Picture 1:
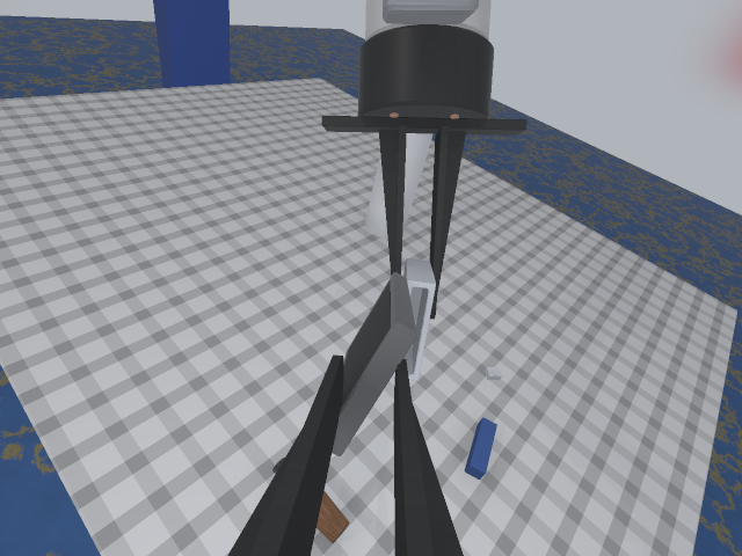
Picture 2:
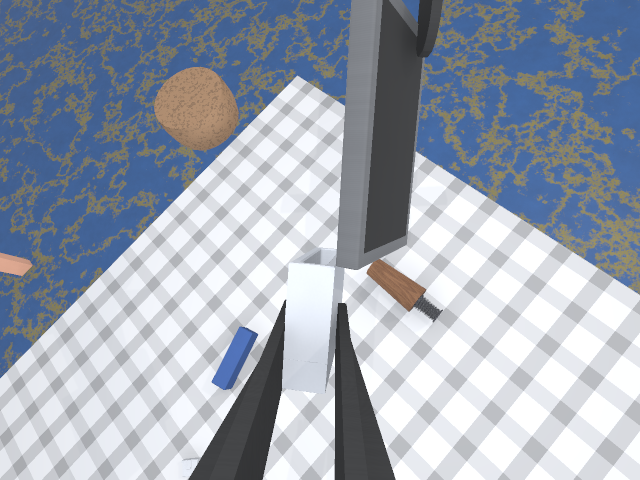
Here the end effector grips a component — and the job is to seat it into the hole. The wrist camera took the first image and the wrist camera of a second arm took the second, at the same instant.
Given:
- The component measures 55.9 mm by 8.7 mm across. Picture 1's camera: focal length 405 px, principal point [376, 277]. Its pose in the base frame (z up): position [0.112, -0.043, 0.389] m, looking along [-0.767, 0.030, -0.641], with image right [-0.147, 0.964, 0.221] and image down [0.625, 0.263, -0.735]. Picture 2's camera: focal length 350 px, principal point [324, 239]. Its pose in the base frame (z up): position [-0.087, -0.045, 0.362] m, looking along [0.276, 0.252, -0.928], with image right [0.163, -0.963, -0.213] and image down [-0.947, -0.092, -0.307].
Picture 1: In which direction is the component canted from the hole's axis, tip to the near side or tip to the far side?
far side
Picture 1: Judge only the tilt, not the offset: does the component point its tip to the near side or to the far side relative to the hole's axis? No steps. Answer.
far side
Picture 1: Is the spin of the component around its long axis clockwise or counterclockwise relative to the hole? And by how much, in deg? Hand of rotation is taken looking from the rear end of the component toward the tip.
22° clockwise
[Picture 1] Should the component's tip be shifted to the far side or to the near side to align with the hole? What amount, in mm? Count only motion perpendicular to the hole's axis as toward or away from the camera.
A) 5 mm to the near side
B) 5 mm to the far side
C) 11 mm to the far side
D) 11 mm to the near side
C
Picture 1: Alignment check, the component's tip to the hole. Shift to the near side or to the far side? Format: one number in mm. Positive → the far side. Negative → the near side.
11
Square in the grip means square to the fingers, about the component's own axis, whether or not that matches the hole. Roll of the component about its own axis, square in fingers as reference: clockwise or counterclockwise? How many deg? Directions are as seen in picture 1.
27° clockwise
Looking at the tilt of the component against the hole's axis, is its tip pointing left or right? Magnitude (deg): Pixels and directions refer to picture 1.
1° left
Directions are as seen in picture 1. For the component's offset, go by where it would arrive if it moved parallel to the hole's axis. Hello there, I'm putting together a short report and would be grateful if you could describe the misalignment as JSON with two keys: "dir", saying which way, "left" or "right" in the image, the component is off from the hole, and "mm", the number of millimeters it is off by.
{"dir": "left", "mm": 22}
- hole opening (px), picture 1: [412, 333]
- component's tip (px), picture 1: [376, 316]
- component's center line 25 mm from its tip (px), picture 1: [374, 331]
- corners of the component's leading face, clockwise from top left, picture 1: [394, 270], [407, 278], [358, 359], [345, 352]
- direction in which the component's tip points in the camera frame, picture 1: [0.03, -0.21, 0.98]
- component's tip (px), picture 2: [376, 253]
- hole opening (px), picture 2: [323, 254]
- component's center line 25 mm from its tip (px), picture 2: [381, 191]
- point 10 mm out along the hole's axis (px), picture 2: [324, 232]
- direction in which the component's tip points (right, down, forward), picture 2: [-0.05, 0.98, 0.19]
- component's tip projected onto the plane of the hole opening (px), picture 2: [375, 262]
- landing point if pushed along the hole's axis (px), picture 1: [376, 313]
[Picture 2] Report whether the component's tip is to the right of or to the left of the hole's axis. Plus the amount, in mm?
22 mm right
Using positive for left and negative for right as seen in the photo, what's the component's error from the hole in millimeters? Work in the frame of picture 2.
-22 mm
